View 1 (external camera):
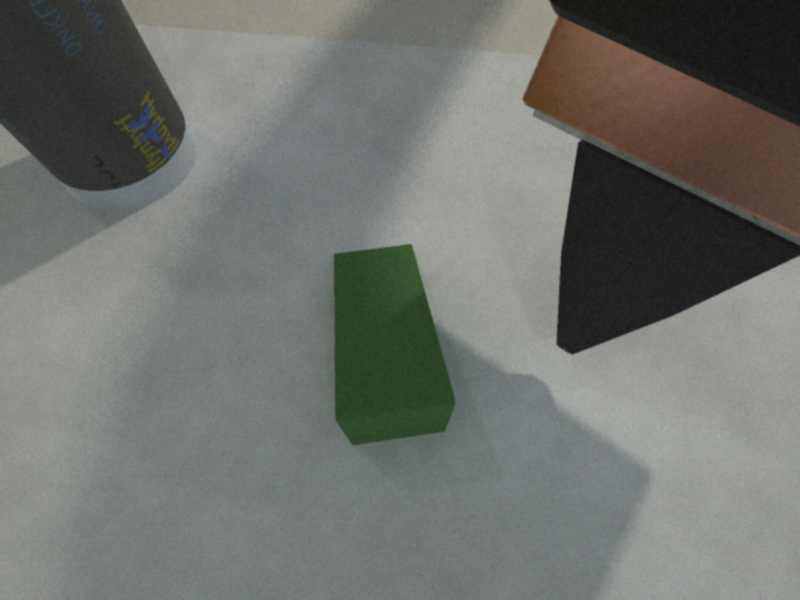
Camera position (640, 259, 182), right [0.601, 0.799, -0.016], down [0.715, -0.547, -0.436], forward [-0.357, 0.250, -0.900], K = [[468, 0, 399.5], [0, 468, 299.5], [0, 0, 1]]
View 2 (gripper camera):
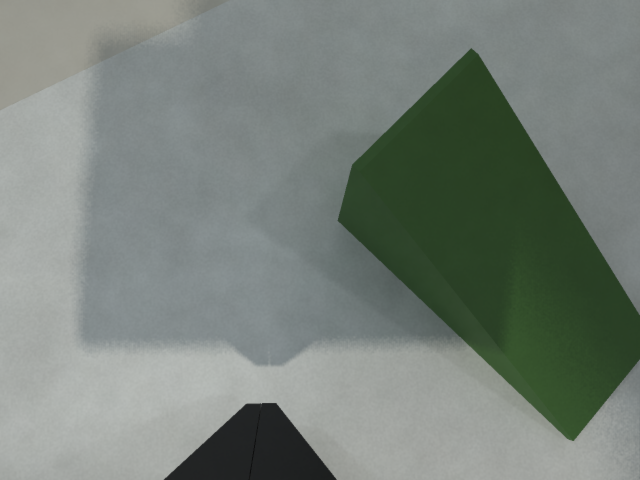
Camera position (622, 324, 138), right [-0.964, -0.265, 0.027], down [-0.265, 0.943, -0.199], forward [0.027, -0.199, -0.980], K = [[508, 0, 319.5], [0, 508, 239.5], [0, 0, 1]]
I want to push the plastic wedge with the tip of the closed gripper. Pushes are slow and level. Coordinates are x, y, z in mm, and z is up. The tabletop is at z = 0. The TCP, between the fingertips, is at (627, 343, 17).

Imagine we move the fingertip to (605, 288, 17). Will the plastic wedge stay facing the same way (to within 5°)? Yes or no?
No
